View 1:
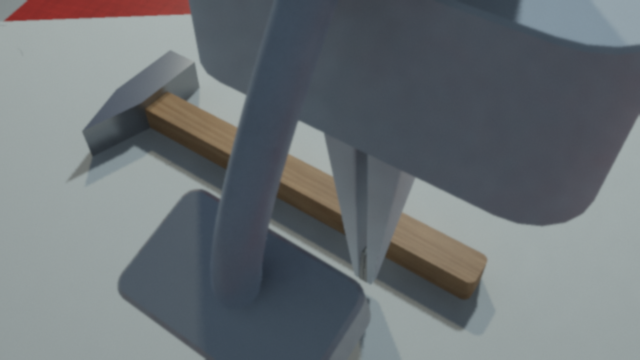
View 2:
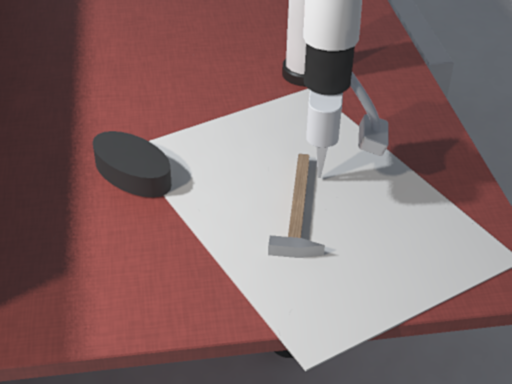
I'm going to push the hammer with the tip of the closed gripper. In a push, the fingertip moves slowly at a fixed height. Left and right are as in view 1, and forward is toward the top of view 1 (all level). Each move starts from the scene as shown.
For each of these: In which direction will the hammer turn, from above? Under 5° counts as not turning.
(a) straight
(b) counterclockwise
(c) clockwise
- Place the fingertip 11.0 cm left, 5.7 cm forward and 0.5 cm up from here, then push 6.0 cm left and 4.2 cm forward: c
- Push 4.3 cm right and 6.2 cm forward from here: b
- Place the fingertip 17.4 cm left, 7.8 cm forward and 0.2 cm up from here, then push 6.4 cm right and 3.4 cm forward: b
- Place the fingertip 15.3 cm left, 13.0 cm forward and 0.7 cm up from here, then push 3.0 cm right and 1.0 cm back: a
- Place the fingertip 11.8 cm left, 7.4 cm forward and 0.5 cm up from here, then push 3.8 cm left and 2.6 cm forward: c
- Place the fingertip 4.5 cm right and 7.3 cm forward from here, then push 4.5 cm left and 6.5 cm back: c
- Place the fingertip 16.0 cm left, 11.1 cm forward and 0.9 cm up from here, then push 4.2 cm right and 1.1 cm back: b
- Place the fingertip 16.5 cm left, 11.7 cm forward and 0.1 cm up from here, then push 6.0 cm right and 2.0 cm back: b
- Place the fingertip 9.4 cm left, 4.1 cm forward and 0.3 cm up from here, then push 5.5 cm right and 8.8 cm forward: b
